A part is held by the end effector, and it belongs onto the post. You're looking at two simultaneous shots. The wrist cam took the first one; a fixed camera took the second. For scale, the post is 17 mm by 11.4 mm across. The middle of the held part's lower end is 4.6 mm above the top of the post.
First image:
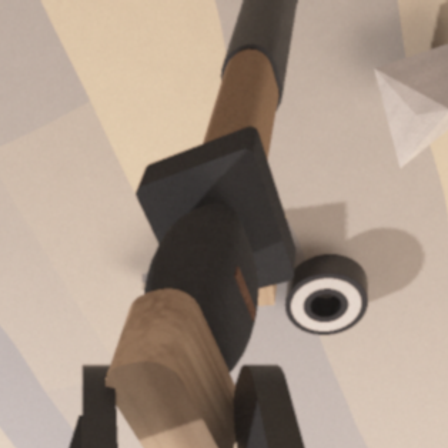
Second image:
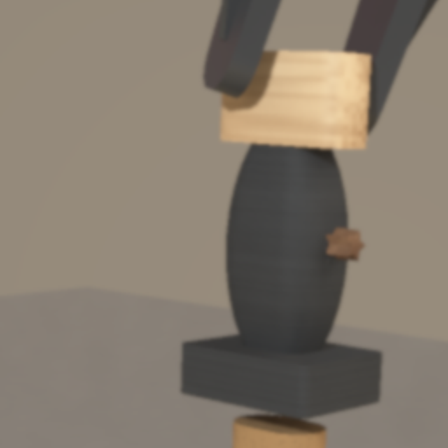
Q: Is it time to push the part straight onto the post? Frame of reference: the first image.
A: Yes. It's lined up and straight, so slide it straight on.

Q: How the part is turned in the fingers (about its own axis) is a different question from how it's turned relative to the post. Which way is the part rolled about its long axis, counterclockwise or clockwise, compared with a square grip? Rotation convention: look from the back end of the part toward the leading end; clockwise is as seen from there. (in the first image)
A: Counterclockwise
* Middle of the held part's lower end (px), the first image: (221, 210)
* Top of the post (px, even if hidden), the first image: (225, 197)
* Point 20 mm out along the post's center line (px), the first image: (211, 256)
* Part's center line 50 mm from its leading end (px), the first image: (178, 396)
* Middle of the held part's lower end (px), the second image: (280, 397)
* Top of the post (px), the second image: (279, 424)
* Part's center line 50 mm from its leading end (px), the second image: (293, 96)
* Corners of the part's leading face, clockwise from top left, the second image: (176, 393), (259, 377), (383, 402), (304, 420)
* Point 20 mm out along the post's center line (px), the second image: (284, 307)
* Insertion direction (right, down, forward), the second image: [-0.05, 0.99, 0.16]
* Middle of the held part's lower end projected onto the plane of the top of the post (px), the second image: (279, 424)
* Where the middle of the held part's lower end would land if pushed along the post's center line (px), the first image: (224, 198)
